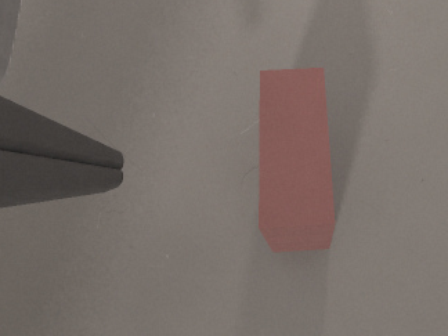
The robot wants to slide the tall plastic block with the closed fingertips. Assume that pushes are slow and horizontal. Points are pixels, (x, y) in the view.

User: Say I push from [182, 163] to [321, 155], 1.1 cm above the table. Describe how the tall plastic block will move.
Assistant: It slides, and turns clockwise by about 45° (seen from above).
